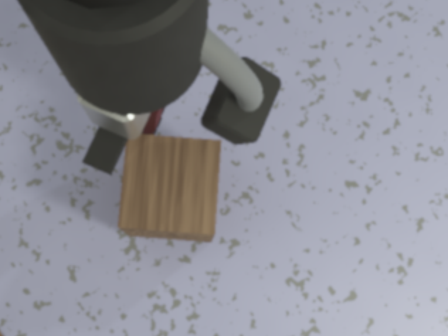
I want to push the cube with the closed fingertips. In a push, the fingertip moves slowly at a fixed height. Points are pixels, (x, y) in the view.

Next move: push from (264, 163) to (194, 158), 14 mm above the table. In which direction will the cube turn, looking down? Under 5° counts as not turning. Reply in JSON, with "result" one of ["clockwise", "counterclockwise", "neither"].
{"result": "counterclockwise"}

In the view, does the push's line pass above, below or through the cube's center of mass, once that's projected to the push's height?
Above it

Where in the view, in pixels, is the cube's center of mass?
(172, 191)
